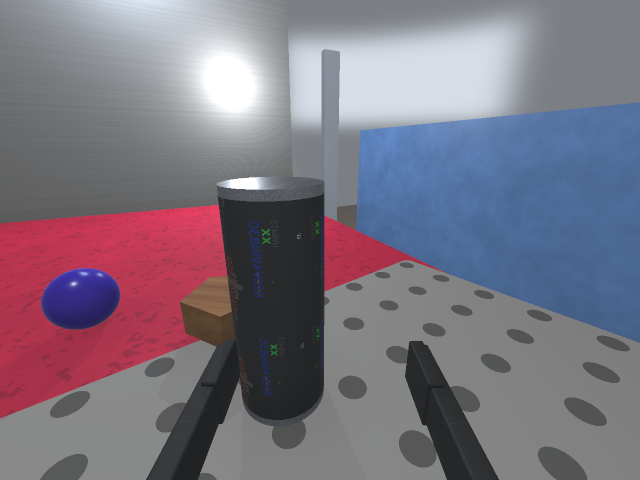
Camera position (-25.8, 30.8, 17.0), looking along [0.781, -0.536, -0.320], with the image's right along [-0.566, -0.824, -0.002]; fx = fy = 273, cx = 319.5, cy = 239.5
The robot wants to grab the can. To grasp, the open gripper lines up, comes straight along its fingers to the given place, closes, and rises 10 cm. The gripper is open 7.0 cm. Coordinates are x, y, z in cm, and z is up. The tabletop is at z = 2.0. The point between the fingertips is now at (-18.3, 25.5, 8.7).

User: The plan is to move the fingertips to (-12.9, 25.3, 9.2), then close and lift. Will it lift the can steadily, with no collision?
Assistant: Yes

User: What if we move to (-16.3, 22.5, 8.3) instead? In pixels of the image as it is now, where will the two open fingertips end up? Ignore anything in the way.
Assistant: (281, 318) and (412, 318)

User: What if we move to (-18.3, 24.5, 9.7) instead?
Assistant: (257, 328) and (422, 329)

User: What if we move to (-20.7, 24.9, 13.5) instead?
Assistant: (267, 269) and (500, 270)

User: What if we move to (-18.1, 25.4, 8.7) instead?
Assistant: (238, 355) and (404, 355)
